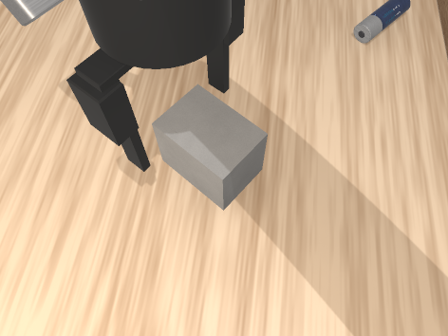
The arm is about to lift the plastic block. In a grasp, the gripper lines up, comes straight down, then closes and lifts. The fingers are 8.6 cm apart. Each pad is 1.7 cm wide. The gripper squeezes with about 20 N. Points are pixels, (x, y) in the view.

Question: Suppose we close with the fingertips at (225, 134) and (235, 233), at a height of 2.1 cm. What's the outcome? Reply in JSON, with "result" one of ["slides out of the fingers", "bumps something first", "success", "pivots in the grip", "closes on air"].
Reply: {"result": "bumps something first"}
